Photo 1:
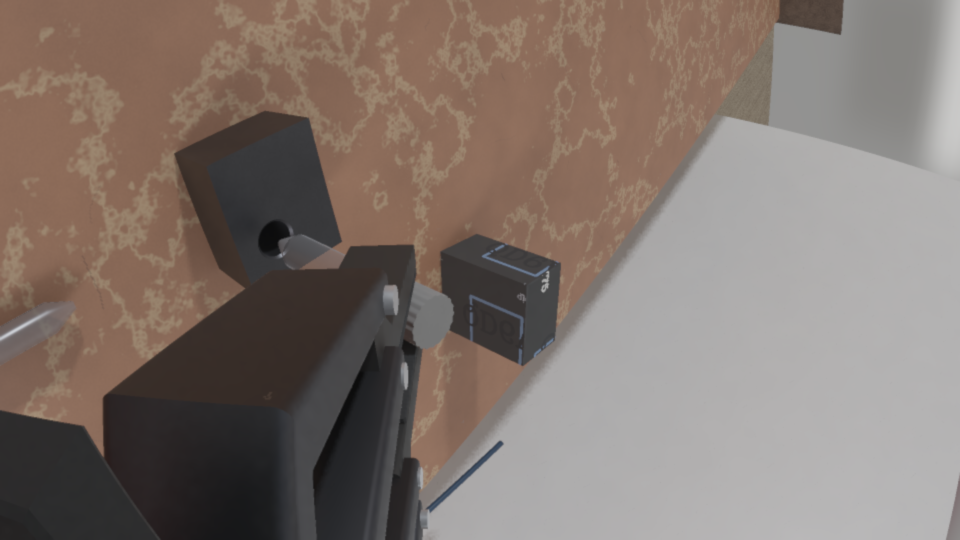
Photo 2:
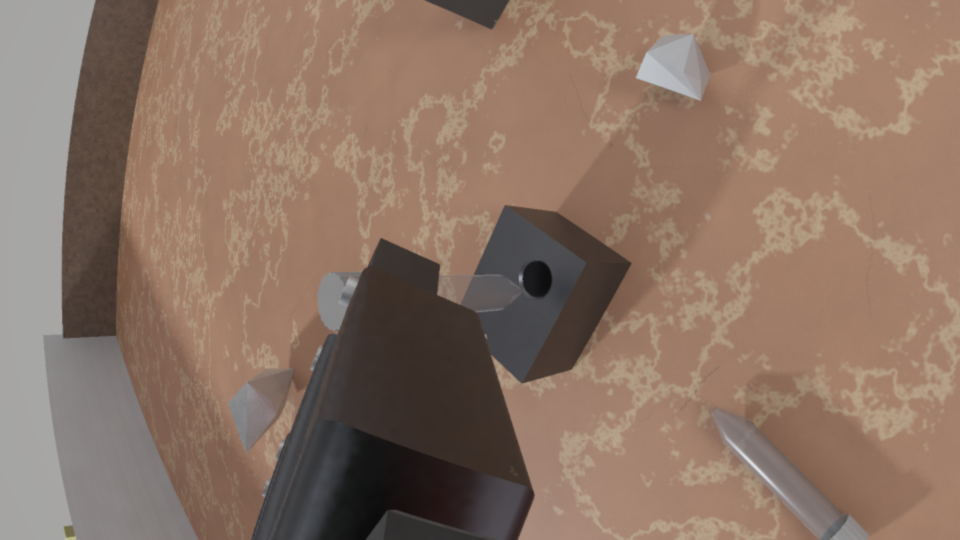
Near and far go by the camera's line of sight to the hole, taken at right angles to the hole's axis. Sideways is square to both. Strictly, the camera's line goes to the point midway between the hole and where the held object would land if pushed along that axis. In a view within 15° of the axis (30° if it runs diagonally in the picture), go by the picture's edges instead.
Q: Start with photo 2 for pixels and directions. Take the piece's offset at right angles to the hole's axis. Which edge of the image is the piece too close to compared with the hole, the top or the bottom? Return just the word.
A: bottom
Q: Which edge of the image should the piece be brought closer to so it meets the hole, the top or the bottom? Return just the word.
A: top
